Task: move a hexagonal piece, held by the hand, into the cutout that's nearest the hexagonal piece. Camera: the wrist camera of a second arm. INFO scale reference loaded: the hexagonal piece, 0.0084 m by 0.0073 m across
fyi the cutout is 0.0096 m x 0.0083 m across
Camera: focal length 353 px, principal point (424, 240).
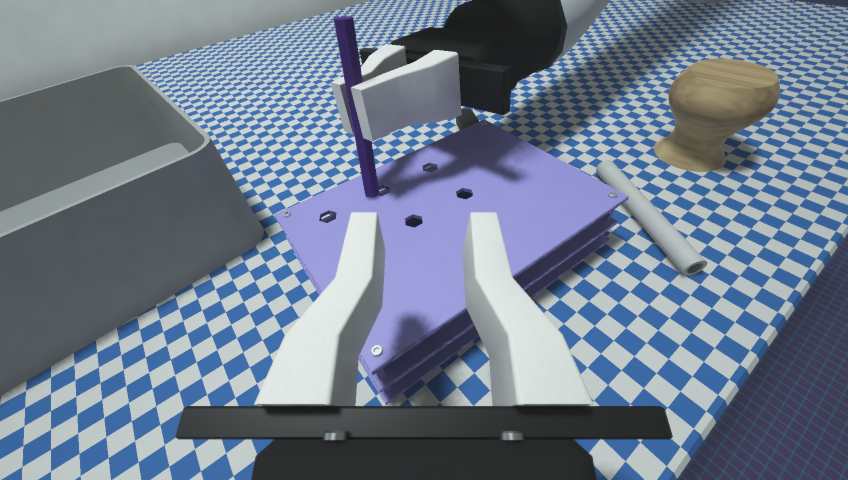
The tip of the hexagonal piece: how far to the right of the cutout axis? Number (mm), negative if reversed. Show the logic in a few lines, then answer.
Tip at (372, 193), cutout at (382, 190)
Gap along the axis ≈ 1.2 mm
Pushed straight in, it lands at (372, 195)
Its miss has a component of 10.4 px to the left
Scale that way ≈ 1.87 px/mm
Offset = 10.4 / 1.87 = 5.6 mm
=> -5.6
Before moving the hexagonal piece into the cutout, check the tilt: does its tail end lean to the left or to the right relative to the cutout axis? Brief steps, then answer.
Tip at (372, 193)
50 mm back along its center line: (356, 97)
If it were straight, that would be at (350, 102)
The difference has a component of 6.5 px to the right
At about 2.32 px/mm, that's 6.5 / 2.32 = 2.8 mm
Its tail end leans asin(2.8 / 50) = 3° that way, so its tip points to the left
=> right
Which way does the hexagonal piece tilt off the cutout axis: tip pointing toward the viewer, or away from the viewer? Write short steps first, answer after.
Tip at (372, 193)
50 mm back along its center line: (356, 97)
If it were straight, that would be at (350, 102)
The difference has a component of 4.9 px away from the viewer
At about 1.0 px/mm, that's 4.9 / 1.0 = 4.9 mm
Its tail end leans asin(4.9 / 50) = 6° that way, so its tip points toward the viewer
=> toward
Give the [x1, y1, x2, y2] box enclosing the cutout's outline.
[374, 185, 389, 195]
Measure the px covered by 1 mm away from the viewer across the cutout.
1.1
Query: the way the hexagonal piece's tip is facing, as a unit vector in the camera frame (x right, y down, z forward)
[0.04, 0.76, 0.65]
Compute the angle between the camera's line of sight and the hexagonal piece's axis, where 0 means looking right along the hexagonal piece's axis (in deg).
58°
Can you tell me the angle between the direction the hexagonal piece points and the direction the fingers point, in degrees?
86°
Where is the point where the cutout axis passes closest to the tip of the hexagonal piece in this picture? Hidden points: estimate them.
(381, 188)
